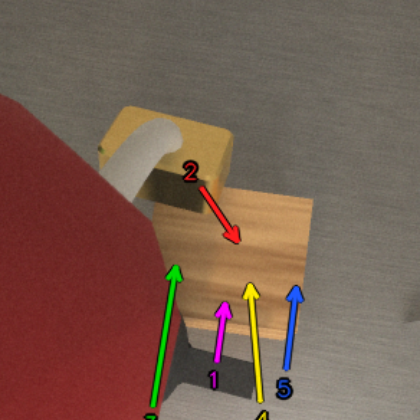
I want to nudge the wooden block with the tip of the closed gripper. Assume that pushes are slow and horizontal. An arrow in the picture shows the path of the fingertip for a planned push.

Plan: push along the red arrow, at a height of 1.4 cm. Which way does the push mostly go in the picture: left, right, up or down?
down

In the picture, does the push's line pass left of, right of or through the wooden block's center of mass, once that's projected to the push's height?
Right of it

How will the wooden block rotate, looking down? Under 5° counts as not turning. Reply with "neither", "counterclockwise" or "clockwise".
clockwise
